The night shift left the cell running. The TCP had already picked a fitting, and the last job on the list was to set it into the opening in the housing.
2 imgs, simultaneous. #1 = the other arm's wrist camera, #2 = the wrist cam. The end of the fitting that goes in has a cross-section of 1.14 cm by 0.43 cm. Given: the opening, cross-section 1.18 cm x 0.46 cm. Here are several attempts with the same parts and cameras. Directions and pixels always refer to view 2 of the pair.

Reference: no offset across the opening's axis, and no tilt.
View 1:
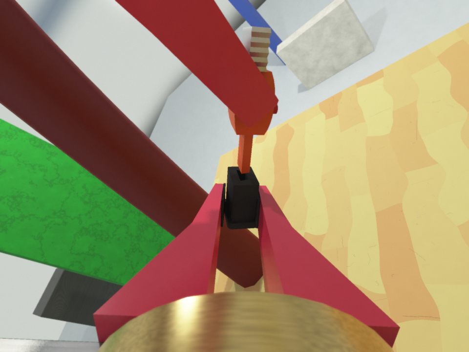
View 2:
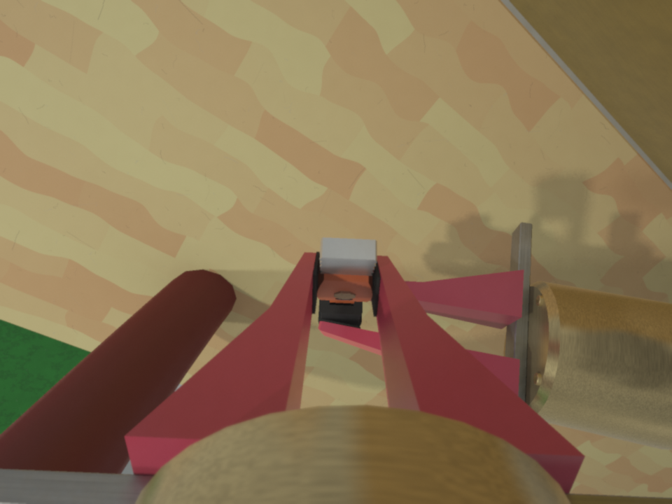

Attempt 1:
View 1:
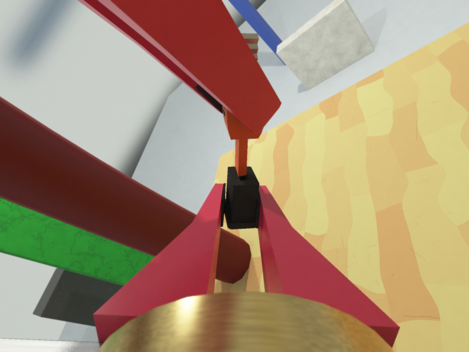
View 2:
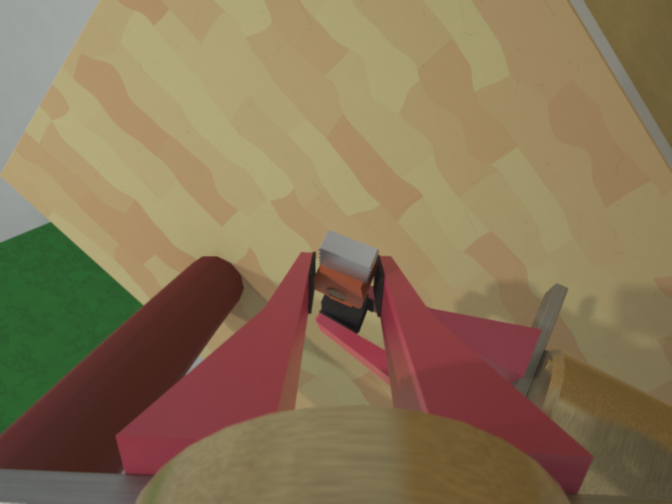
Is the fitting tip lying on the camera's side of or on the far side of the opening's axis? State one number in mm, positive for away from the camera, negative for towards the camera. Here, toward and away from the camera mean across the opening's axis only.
-0.6

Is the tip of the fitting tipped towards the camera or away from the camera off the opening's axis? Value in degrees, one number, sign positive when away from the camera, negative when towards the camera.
+4

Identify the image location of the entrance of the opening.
(345, 298)

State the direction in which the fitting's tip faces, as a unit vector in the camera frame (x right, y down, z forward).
[-0.02, 0.38, 0.93]

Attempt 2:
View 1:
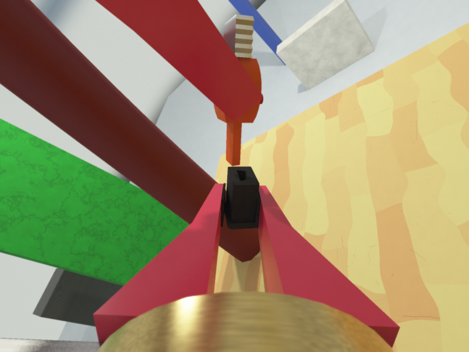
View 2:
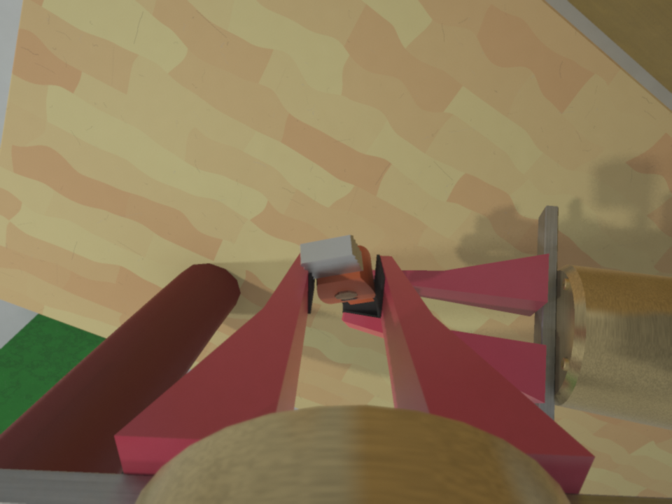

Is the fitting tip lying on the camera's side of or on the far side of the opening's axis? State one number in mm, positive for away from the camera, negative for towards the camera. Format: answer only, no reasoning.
-5.4

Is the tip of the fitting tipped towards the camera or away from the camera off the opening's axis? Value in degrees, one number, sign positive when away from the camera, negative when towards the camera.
-1

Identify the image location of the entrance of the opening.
(362, 291)

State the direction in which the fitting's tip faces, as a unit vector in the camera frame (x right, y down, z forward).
[0.25, 0.37, 0.89]

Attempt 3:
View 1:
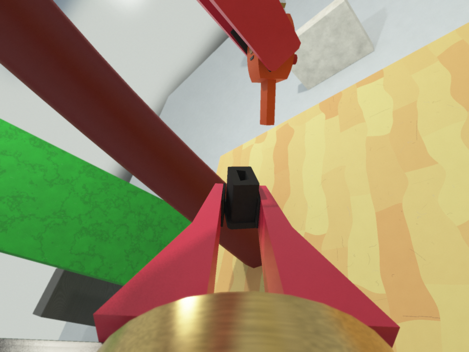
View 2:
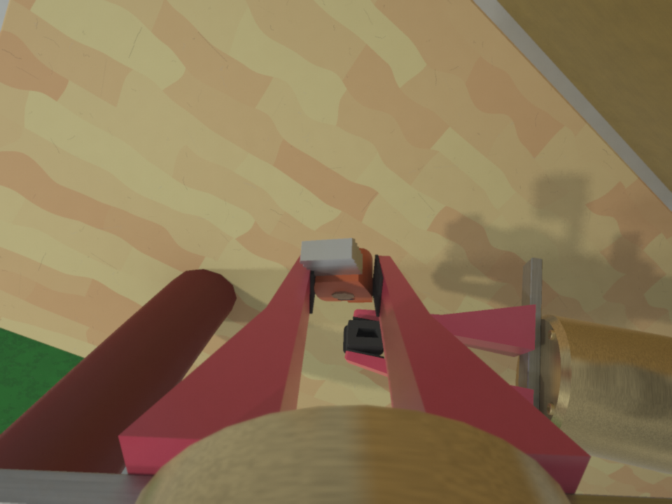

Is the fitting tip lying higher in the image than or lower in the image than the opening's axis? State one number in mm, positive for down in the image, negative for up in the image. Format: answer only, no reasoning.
-11.6

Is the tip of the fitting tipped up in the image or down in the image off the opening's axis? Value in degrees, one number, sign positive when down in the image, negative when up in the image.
0

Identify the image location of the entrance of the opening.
(367, 332)

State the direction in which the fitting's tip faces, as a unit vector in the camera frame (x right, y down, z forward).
[0.24, 0.37, 0.90]
